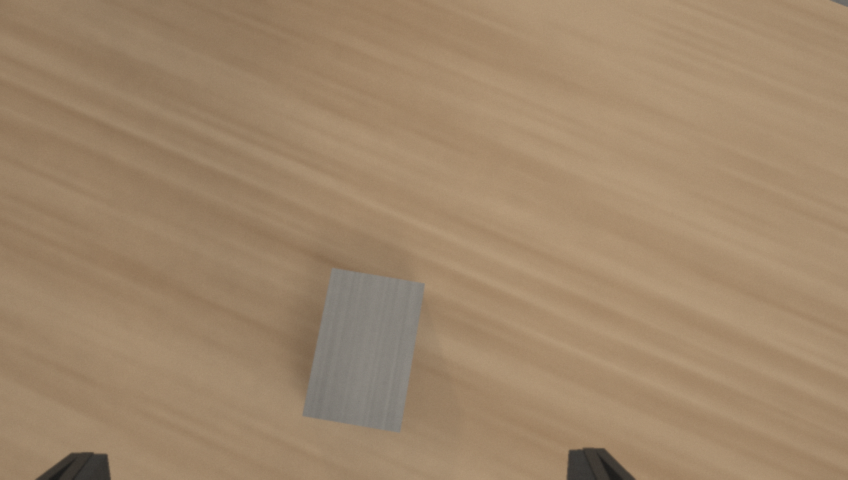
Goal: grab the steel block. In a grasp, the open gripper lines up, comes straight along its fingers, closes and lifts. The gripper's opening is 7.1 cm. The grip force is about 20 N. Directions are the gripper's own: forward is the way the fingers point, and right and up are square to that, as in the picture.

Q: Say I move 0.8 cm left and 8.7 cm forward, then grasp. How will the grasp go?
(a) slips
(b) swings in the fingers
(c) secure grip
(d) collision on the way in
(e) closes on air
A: c
